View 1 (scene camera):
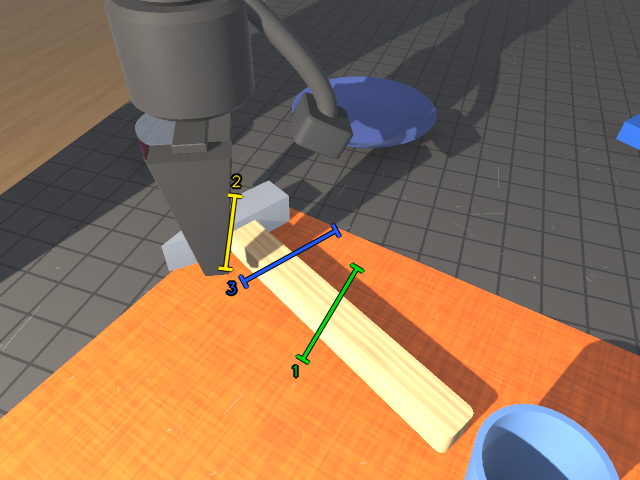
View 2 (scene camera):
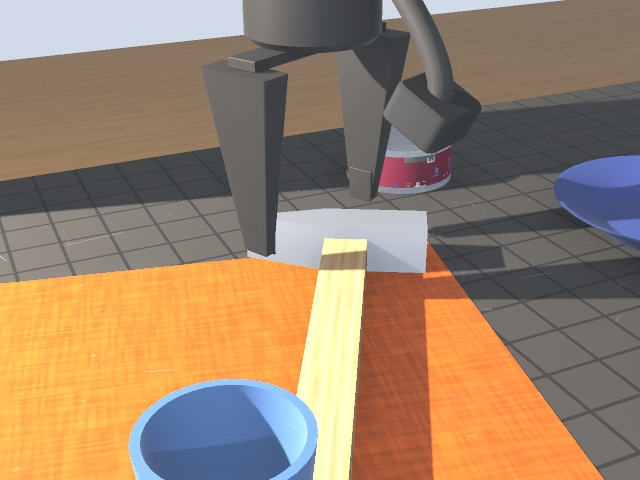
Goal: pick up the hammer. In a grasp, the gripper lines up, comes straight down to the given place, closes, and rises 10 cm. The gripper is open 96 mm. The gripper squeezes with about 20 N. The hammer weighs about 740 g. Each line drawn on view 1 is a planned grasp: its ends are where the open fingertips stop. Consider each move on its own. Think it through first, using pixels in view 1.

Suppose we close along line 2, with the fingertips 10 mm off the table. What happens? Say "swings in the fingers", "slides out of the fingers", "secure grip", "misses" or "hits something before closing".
Open fingertips: (234, 195) and (225, 268)
Way in: clear.
The fingers overlap it by 21 mm from their tips.
Width at the pads: 47 mm
Once gripped, the pads press on it about 25° from head-on.
Weight: about 740 g
Center of mass: (246, 231), 15 mm horizontally from the middle of where it's gripped
That's more twist than the pads can resist.
Answer: swings in the fingers

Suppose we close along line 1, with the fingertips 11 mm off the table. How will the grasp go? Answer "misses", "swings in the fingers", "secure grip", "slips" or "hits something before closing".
Open fingertips: (302, 359) and (357, 268)
Way in: clear.
The fingers overlap it by 12 mm from their tips.
Width at the pads: 34 mm
Once gripped, the pads press on it about 20° from head-on.
Weight: about 740 g
Center of mass: (246, 231), 113 mm horizontally from the middle of where it's gripped
That's more twist than the pads can resist.
Answer: swings in the fingers
